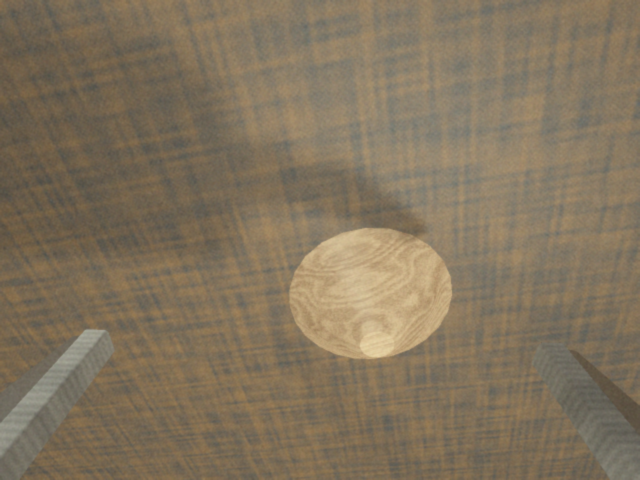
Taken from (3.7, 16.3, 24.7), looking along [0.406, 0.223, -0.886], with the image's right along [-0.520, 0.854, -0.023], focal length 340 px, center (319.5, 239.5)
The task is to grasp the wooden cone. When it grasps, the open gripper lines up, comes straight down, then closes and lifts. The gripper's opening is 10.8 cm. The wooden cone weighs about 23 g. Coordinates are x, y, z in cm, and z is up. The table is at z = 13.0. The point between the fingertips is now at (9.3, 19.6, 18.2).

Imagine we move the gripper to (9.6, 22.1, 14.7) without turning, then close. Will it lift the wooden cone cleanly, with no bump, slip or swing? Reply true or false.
false

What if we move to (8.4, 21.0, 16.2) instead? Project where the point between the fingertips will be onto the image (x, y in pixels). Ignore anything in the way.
(378, 298)

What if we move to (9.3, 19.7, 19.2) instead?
(326, 380)

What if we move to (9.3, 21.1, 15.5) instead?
(361, 304)

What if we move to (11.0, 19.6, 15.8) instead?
(296, 326)

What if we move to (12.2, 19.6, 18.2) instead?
(268, 409)

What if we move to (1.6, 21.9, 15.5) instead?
(562, 112)

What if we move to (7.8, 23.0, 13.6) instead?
(422, 268)
